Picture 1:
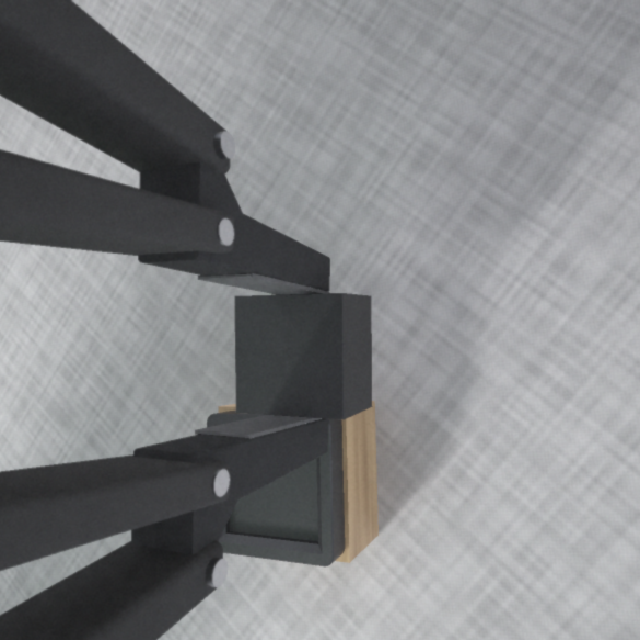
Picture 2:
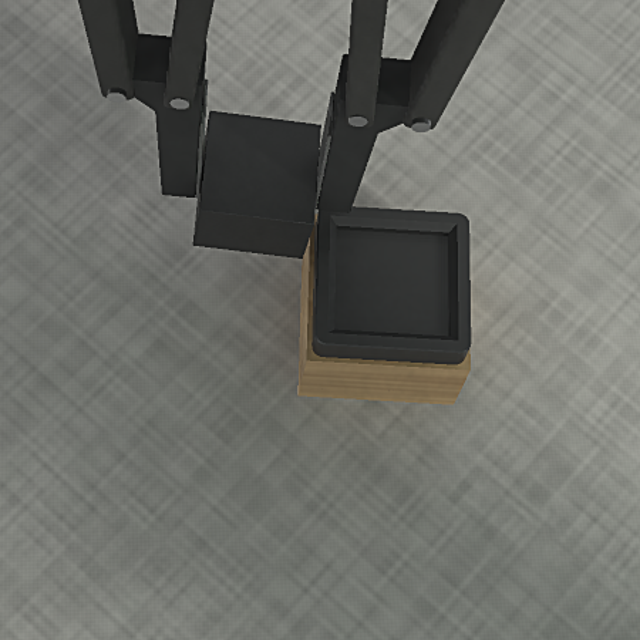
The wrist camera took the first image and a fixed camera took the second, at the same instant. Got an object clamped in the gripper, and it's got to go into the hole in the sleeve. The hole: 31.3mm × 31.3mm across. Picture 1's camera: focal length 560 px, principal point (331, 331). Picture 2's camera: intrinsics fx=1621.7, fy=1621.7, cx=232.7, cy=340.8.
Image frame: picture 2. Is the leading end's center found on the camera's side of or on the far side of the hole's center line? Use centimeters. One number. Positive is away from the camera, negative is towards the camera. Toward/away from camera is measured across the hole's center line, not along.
1.21
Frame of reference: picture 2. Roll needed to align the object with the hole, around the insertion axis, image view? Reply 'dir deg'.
ccw 2.3
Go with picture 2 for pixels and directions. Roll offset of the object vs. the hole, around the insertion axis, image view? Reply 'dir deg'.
cw 2.3
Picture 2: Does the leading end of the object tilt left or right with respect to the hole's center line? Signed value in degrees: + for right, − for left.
-3.2
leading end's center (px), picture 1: (321, 350)
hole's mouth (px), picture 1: (266, 486)
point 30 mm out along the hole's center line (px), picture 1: (205, 513)
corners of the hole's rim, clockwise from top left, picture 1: (220, 431), (313, 434), (315, 546), (222, 535)
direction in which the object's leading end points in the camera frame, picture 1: [0.39, -0.03, 0.92]
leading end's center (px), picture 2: (252, 203)
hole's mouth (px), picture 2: (393, 277)
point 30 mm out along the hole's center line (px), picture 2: (410, 227)
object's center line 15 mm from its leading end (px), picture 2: (258, 177)
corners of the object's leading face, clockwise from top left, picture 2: (202, 148), (309, 162), (302, 259), (192, 245)
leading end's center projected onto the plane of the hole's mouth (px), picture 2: (251, 205)
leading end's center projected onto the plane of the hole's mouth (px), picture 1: (322, 350)
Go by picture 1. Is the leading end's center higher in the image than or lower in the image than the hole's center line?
higher
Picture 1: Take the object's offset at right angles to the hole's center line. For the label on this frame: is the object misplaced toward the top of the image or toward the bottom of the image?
Top
